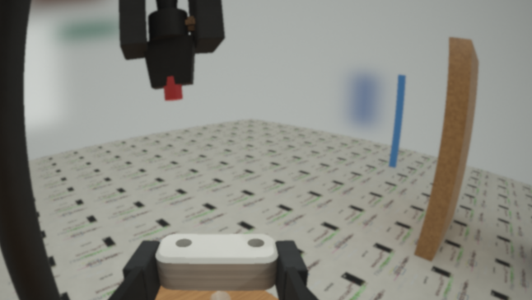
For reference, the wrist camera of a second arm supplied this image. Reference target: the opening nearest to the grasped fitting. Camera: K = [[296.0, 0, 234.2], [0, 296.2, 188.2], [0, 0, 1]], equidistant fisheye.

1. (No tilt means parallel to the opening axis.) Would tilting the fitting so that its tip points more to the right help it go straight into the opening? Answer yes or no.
no
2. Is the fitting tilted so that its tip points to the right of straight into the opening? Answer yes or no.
yes
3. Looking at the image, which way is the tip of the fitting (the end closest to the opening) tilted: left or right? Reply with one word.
right
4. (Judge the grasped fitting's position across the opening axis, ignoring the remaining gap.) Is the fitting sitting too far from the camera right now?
No
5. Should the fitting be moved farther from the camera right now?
Yes
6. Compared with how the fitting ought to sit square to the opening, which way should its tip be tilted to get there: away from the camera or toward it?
Away from the camera
